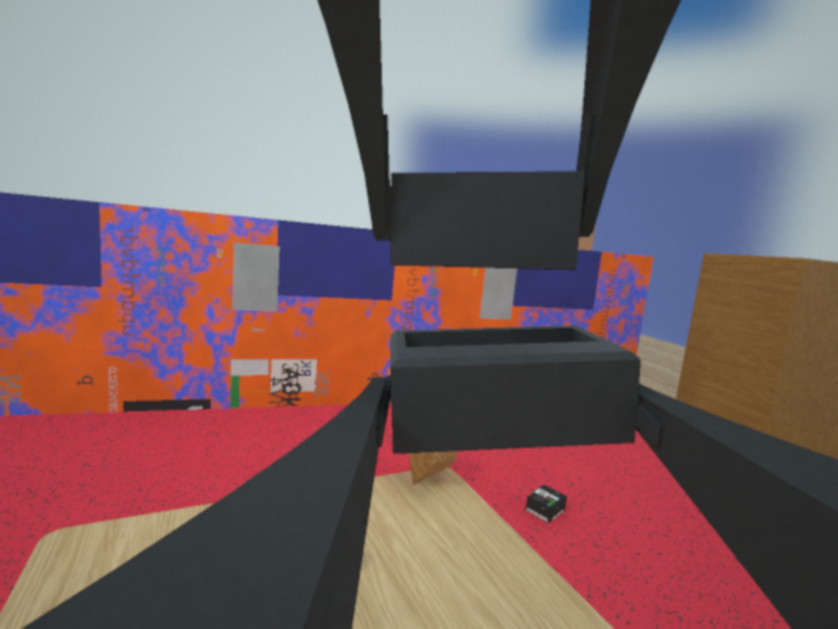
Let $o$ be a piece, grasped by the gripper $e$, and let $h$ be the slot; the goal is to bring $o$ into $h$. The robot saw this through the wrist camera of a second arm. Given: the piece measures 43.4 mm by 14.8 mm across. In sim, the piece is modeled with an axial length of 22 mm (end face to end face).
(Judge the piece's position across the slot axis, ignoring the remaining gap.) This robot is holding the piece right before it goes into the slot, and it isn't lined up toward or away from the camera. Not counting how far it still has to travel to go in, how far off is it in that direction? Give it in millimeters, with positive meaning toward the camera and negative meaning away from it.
-5.6 mm
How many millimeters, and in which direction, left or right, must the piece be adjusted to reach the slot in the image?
3.8 mm, right
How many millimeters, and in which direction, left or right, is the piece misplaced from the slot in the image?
3.8 mm, left
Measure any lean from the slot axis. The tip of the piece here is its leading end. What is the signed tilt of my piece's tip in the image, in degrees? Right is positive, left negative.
-2°
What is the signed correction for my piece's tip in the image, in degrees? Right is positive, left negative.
2°
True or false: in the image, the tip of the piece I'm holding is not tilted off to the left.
False
